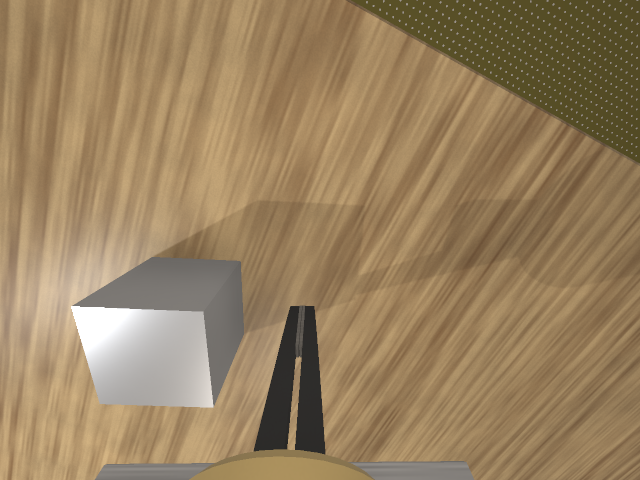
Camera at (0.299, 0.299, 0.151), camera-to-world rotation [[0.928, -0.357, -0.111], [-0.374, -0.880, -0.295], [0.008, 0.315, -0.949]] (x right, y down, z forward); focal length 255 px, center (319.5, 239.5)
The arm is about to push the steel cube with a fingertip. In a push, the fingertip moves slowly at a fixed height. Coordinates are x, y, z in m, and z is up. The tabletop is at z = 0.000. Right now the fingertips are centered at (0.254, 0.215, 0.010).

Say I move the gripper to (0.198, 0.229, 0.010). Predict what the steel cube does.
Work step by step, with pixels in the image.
The push goes from (302, 310) to (214, 321).
In the image, it goes mostly left.
The center of mass is at (179, 323). Projected to the push's height, it's at (193, 305).
The push's line passes below the center of mass.
Pushing left, below the center of mass, turns it clockwise.
Answer: It slides, and turns clockwise by about 20° (seen from above).

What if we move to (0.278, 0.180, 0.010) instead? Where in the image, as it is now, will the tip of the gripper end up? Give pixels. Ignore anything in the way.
(355, 340)
